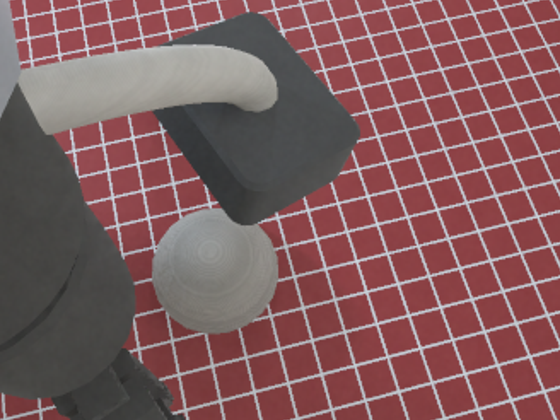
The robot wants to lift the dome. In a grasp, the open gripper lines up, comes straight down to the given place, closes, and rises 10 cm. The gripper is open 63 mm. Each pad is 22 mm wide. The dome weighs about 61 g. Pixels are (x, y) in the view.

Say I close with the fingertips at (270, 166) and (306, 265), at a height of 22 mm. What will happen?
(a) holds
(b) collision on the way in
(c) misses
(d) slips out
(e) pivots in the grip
c
